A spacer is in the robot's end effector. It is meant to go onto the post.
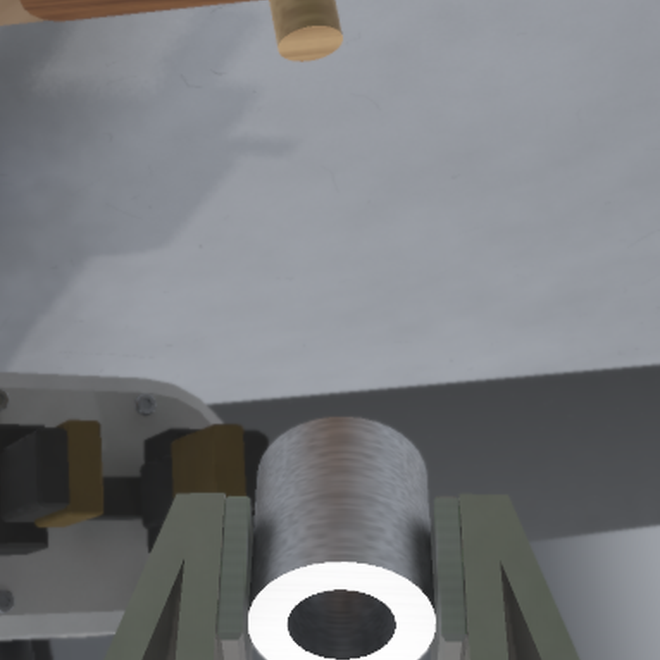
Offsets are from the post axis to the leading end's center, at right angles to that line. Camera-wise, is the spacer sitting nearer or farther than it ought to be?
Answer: farther
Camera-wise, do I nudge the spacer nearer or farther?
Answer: nearer
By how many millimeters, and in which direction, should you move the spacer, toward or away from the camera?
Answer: 0.8 mm toward the camera
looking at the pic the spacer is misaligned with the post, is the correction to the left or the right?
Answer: to the right
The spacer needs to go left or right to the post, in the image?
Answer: Right
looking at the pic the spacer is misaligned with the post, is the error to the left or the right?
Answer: to the left
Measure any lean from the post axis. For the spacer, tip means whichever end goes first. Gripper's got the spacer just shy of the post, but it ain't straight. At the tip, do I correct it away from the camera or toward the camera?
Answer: Toward
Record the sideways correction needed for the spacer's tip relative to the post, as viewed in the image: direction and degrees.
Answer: Left, 7°
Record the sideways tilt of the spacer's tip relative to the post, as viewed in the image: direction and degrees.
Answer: Right, 7°
